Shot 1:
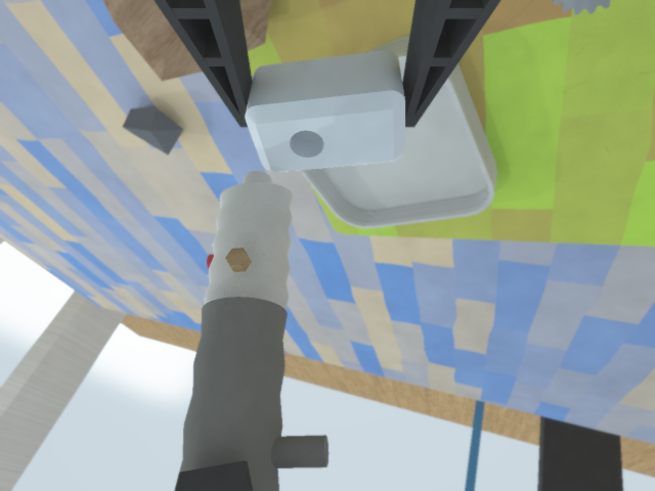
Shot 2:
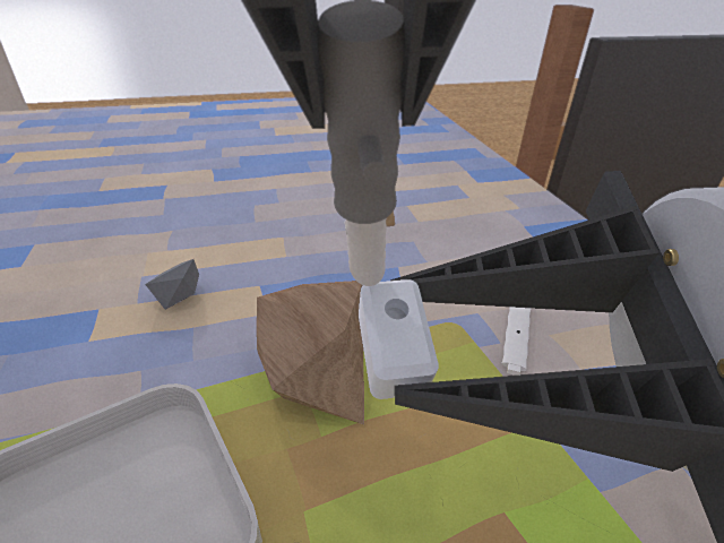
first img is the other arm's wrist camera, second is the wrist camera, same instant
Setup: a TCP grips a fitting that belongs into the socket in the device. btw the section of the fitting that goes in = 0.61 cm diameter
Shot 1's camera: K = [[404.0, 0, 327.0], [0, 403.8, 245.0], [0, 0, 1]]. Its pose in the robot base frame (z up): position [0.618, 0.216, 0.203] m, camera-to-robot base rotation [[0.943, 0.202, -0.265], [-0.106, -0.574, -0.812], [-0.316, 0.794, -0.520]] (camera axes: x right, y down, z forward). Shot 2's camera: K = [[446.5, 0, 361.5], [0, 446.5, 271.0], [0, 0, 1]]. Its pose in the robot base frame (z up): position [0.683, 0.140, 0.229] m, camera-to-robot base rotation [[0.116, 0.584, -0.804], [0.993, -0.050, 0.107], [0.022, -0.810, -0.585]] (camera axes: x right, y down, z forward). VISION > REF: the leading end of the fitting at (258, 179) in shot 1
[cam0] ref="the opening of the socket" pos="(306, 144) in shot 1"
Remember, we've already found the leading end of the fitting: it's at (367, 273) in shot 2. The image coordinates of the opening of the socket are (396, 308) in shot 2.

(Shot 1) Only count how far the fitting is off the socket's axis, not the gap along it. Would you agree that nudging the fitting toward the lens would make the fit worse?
No

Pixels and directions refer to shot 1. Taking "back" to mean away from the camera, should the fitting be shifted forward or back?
forward

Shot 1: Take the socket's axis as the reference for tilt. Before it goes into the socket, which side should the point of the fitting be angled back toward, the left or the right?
It should be angled back toward the right.

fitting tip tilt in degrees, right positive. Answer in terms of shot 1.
-2

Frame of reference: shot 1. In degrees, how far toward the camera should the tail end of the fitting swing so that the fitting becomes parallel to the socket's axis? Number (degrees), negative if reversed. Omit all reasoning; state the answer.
4

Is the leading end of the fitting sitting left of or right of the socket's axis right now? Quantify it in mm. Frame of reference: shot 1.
9.1 mm left

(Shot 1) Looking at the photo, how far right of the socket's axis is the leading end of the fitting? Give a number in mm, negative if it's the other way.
-9.1

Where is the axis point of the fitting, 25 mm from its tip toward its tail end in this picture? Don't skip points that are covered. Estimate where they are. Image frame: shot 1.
(247, 284)

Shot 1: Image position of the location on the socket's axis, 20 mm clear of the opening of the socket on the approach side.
(301, 222)

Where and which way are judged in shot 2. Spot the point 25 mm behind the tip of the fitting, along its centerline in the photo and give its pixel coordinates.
(365, 216)

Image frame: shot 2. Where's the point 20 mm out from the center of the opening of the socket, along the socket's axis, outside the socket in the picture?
(406, 266)

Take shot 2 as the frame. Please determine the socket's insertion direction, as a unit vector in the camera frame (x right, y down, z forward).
[-0.06, 0.60, 0.80]

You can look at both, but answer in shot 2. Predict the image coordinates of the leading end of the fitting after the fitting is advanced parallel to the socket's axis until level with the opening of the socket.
(366, 276)

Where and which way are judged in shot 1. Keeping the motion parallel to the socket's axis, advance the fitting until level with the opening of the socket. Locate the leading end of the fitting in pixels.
(259, 174)
